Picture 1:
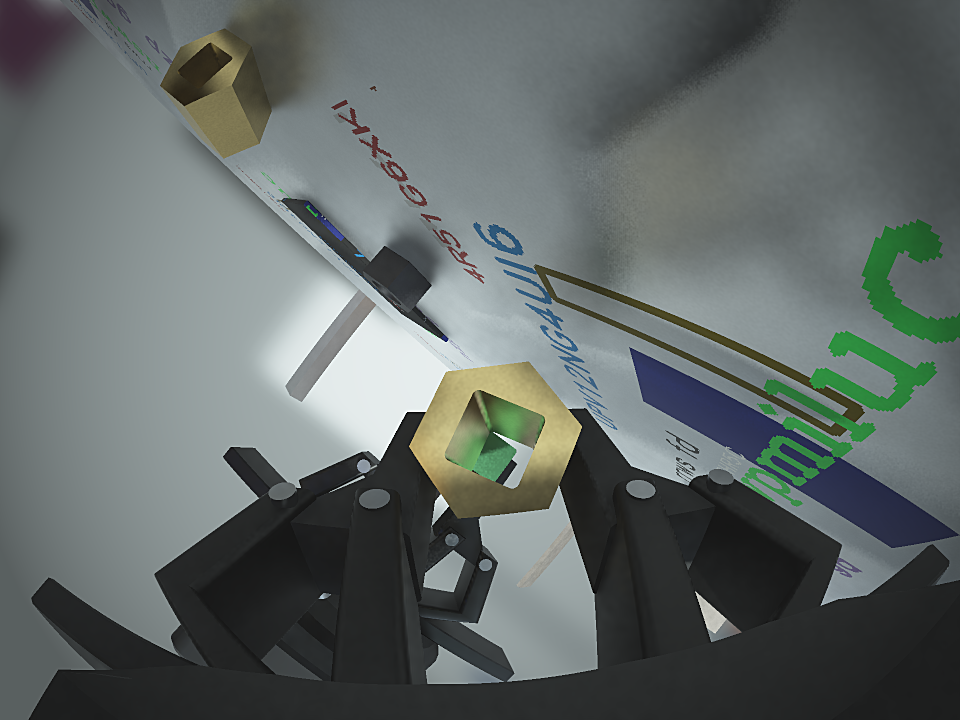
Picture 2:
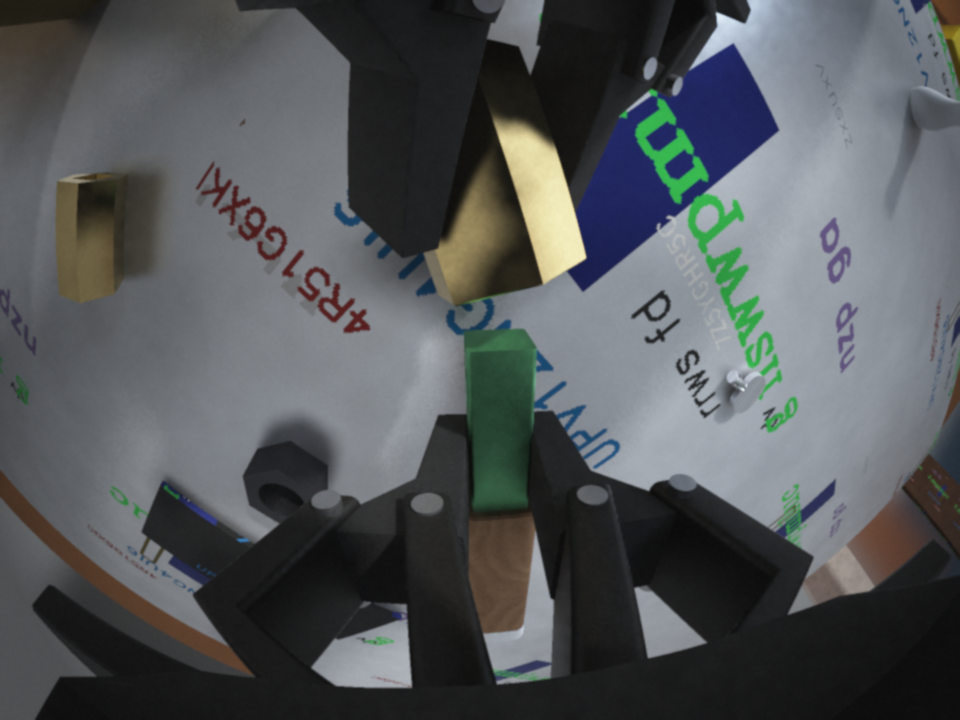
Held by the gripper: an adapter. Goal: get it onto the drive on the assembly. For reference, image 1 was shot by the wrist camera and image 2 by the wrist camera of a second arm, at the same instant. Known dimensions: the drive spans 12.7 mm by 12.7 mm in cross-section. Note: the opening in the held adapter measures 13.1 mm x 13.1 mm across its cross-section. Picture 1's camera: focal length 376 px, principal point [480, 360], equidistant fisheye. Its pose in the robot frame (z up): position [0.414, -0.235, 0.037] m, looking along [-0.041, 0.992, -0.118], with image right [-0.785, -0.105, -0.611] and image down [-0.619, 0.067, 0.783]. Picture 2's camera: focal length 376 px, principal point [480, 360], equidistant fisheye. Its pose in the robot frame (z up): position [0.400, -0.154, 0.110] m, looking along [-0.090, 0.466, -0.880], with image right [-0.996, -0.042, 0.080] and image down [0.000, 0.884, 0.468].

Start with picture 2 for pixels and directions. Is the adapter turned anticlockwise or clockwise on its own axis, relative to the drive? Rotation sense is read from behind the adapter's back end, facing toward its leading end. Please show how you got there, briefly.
Across its leading end, its midline runs from [445, 301] to [566, 257]
Matched to the drive, that would run from [444, 298] to [572, 258]
So it's rolled about 12° anticlockwise
Final answer: Anticlockwise
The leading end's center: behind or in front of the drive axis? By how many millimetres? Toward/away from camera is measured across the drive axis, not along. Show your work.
Leading end at [509, 277], drive at [497, 339]
Gap along the axis ≈ 11.8 mm
Pushed straight on, it lands at [509, 338]
Its miss has a component of 1.0 px away from the viewer
Scale that way ≈ 1.65 px/mm
Offset = 1.0 / 1.65 = 0.6 mm
Final answer: Behind, 0.6 mm
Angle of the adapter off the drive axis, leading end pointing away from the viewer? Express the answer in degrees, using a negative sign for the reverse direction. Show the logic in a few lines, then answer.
If it were straight, the adapter would be seen about 81° from end-on
It's seen about 79° from end-on
Its back end leans 81 - 79 = 2° toward the viewer, so its leading end points away from the viewer
Final answer: 2
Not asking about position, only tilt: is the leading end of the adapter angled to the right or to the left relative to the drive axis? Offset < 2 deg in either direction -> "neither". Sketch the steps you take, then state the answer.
Leading end at [509, 277]
20 mm back along its center line: [476, 173]
If it were straight, that would be at [508, 168]
The difference has a component of 32.0 px to the left
At about 5.68 px/mm, that's 32.0 / 5.68 = 5.6 mm
Its back end leans asin(5.6 / 20) = 16° that way, so its leading end points to the right
Final answer: Right
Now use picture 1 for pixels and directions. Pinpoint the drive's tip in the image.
[488, 455]
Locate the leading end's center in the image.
[502, 462]
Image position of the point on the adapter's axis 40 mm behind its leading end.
[495, 438]
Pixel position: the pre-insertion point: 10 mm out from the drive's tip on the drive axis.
[494, 457]
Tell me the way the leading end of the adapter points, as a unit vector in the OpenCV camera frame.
[0.09, 0.36, 0.93]
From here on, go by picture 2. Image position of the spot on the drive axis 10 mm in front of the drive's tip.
[497, 287]
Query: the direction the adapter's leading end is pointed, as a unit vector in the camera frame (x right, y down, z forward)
[0.30, 0.88, 0.36]
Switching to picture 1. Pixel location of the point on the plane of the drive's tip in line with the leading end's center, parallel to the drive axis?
[495, 458]
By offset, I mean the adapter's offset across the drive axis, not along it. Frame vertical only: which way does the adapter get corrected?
Toward the top
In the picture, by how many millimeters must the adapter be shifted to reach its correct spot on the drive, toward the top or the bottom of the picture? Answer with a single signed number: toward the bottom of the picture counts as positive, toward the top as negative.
-1.1 mm
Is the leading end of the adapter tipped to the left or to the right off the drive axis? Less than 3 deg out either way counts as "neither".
Right
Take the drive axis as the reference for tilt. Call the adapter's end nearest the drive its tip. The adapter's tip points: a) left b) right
b
